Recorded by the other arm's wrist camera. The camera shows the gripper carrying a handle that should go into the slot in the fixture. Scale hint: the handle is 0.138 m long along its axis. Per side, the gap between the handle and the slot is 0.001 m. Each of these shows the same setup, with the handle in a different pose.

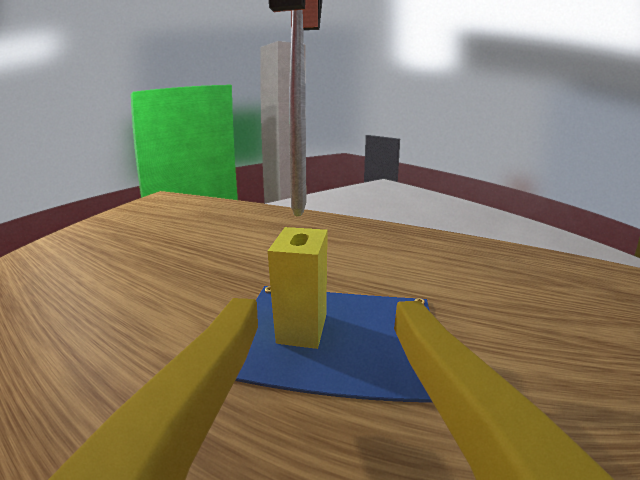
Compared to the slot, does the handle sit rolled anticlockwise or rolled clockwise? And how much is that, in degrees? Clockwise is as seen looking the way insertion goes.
0°
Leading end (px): (299, 213)
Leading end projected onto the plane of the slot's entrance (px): (299, 239)
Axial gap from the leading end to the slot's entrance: 11.8 mm

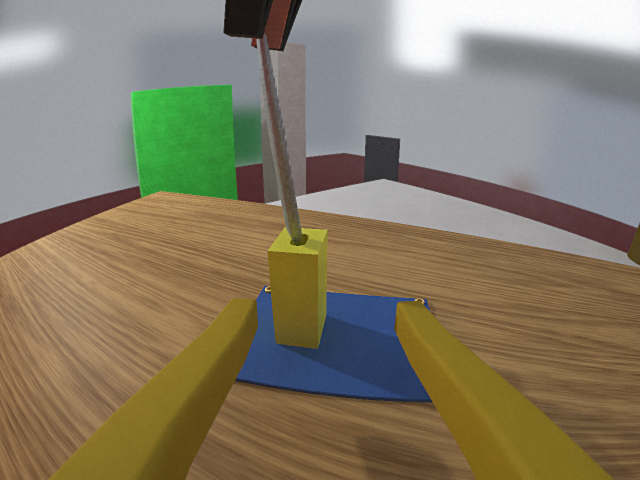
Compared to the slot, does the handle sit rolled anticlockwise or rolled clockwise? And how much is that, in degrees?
Anticlockwise, 30°
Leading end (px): (295, 238)
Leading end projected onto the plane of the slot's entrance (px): (295, 239)
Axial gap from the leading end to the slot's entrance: 0.5 mm

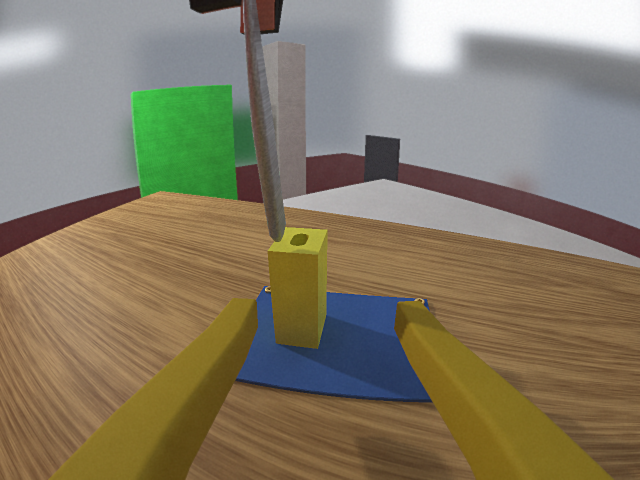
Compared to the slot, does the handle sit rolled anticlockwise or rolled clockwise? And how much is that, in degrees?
Clockwise, 1°
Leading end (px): (279, 237)
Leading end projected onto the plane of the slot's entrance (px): (279, 246)
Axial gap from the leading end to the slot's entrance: 4.4 mm

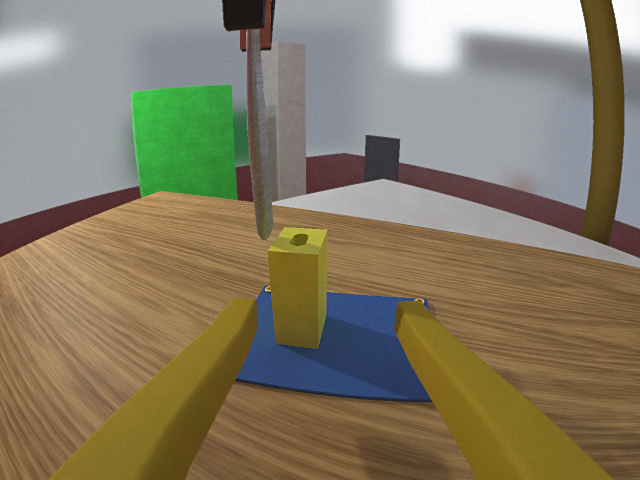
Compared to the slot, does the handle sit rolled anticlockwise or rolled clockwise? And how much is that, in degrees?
Clockwise, 3°
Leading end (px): (266, 235)
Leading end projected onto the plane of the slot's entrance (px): (266, 237)
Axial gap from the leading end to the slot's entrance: 0.9 mm
